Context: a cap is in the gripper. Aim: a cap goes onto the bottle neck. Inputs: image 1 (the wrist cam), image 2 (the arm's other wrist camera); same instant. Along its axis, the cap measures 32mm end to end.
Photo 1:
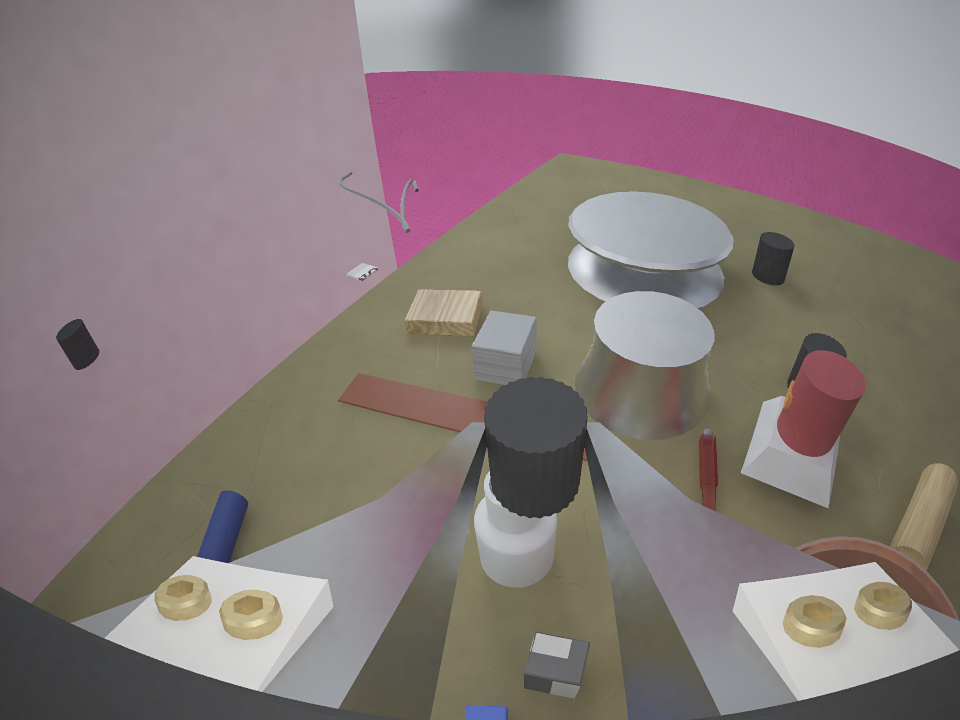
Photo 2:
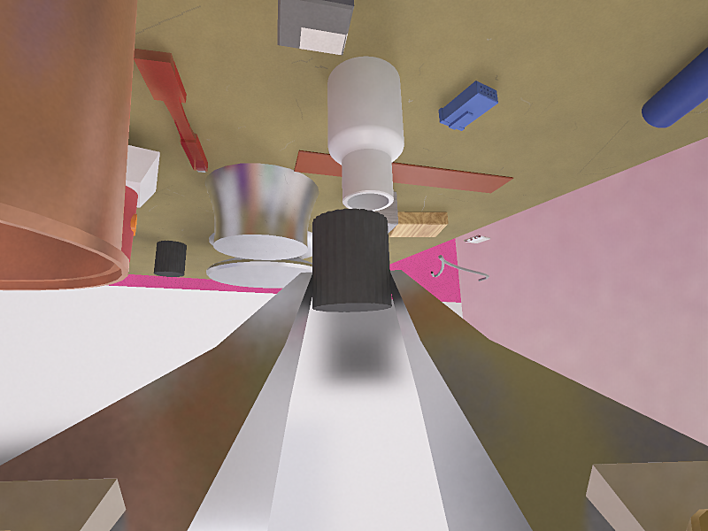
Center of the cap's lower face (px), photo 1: (535, 480)
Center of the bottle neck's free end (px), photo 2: (368, 202)
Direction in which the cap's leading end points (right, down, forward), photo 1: [0.06, 0.75, 0.66]
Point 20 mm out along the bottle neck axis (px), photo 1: (511, 446)
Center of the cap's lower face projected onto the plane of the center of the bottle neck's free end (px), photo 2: (349, 196)
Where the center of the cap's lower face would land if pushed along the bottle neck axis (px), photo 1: (535, 499)
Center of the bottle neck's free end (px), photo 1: (513, 483)

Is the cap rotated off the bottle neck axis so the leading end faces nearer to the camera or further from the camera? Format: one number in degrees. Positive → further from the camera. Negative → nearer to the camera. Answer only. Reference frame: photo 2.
0
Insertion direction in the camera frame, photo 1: [0.06, 0.75, 0.66]
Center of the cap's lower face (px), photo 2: (350, 222)
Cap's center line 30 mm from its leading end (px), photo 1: (535, 416)
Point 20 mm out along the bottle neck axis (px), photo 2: (369, 251)
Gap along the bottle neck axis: 10.7 mm
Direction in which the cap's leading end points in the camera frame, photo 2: [-0.03, -0.97, 0.23]

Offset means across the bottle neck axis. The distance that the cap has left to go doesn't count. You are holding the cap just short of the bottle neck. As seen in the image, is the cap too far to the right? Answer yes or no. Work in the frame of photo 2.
No

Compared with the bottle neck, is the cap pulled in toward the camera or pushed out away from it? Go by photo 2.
Pulled in

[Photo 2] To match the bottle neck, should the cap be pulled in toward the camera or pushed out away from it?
Pushed out

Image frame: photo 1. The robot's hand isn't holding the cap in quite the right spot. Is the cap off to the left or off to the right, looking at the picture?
It's off to the right.

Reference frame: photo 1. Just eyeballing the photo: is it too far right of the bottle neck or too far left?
It's too far right.
